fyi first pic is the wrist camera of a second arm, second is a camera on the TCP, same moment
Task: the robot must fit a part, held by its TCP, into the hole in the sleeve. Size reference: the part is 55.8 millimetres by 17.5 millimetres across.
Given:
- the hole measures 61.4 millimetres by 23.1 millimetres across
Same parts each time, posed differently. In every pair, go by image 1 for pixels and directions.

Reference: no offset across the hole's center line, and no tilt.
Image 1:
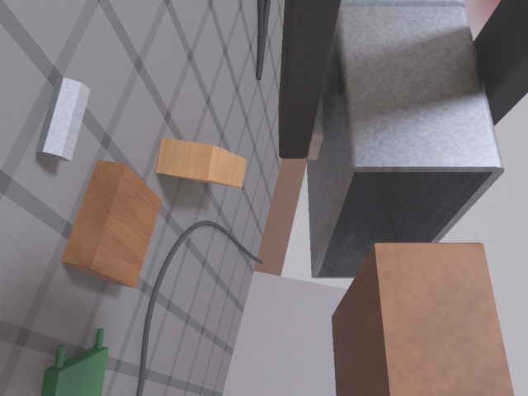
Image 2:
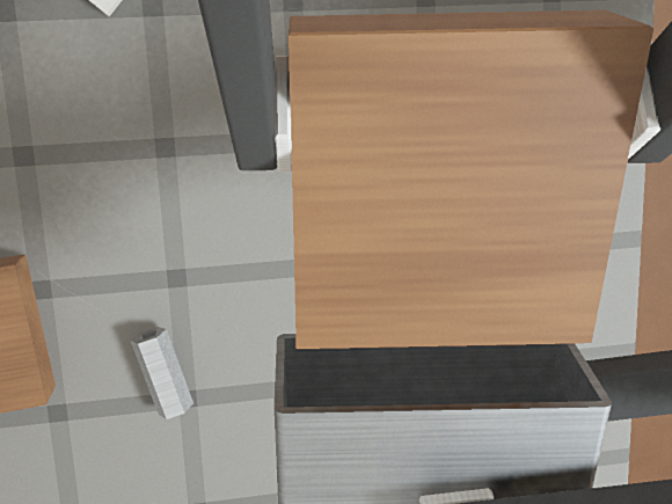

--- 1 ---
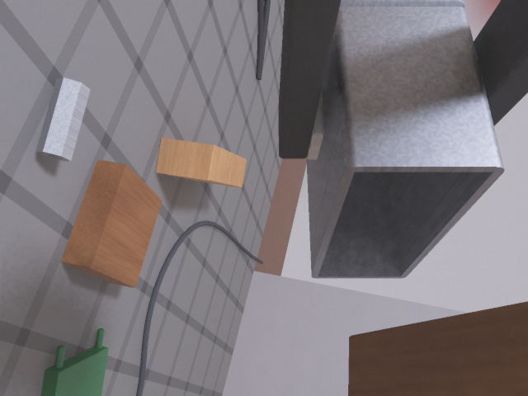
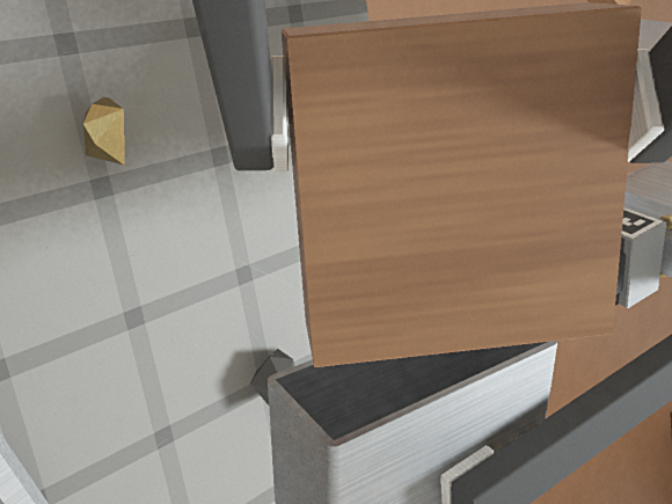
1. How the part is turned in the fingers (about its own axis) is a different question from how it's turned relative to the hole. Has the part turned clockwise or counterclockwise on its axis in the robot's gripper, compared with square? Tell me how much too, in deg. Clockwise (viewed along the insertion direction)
Counterclockwise, 4°

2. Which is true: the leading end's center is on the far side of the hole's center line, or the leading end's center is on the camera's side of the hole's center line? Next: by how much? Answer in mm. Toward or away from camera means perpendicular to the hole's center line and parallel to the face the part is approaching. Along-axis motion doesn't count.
Far side, 10.1 mm

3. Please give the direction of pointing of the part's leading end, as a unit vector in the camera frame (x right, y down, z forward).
[0.09, -0.90, 0.43]

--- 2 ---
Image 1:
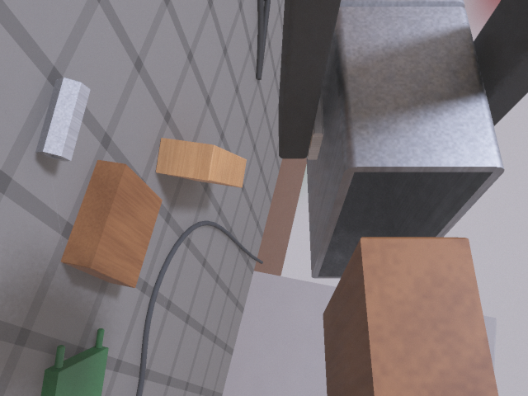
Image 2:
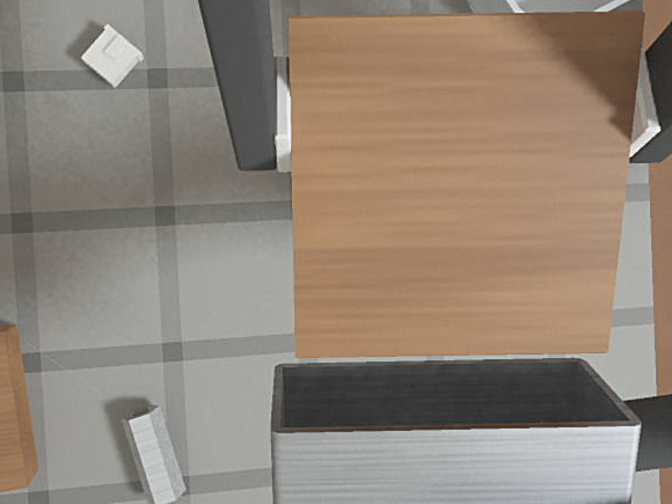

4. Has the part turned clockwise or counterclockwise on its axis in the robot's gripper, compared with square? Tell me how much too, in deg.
0°

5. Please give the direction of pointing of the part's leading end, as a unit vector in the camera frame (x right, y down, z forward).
[0.00, -0.90, 0.43]

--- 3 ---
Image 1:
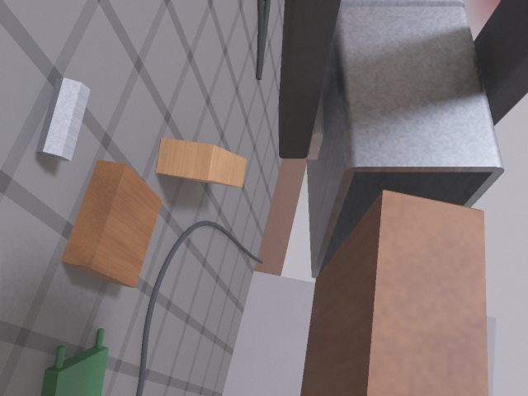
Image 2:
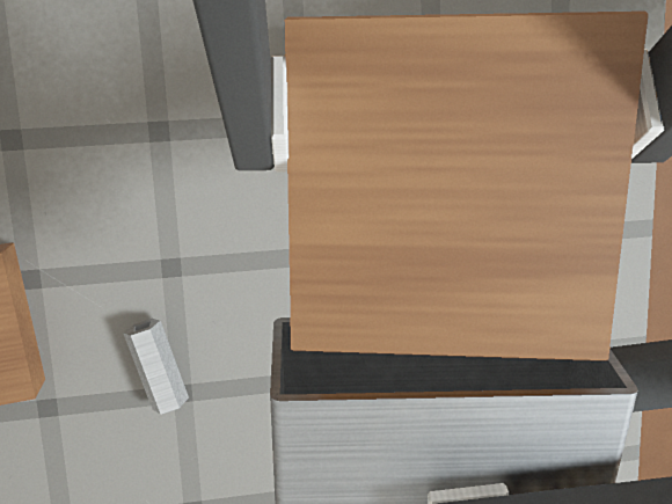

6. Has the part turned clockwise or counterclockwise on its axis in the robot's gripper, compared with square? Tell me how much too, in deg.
Clockwise, 6°

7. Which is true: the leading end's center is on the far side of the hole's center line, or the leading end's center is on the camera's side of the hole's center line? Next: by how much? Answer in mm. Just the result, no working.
Camera's side, 0.3 mm

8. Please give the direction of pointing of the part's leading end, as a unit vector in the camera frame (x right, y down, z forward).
[0.17, -0.89, 0.43]

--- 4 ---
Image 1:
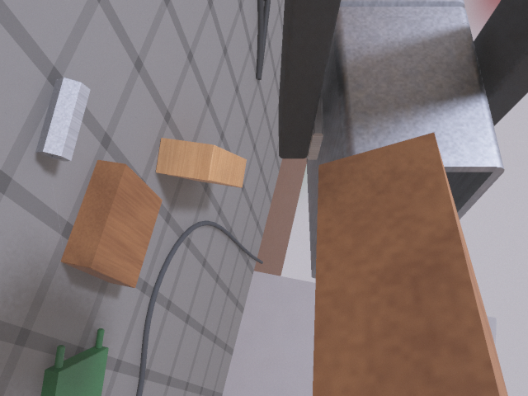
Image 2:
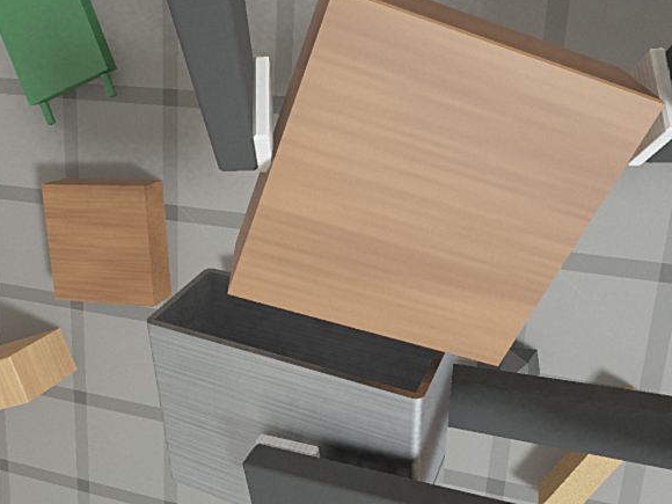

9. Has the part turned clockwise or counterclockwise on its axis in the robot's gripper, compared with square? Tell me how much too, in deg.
Clockwise, 1°

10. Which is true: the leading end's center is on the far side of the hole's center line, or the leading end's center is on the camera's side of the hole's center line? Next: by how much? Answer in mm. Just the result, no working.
Camera's side, 14.9 mm

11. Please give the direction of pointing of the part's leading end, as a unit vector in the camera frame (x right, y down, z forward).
[0.10, -0.70, 0.71]
